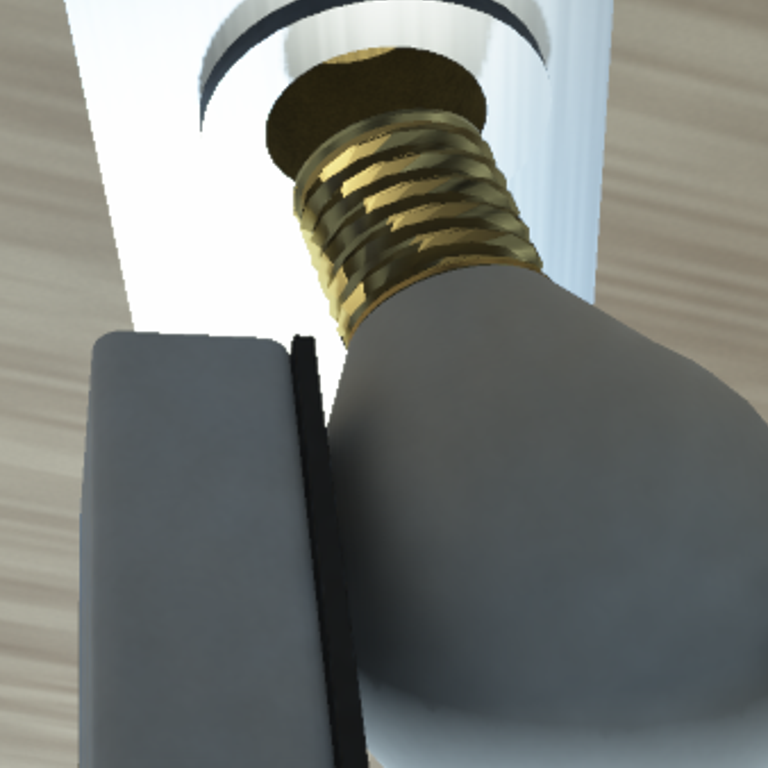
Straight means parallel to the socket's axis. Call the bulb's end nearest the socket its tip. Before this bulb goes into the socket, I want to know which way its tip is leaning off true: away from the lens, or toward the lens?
Toward the lens
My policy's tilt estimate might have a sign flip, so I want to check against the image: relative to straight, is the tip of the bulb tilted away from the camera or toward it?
The tip is tilted toward the camera.
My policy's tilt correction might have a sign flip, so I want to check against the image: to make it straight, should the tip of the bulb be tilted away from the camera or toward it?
The tip should be tilted away from the camera.
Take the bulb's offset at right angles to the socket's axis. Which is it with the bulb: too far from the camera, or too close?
Too far from the camera, 1 mm.
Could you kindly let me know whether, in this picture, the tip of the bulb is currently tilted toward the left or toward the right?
The tip is tilted toward the left.
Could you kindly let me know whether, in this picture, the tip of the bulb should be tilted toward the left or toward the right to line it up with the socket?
The tip should be tilted toward the right.
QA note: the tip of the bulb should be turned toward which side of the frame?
Right
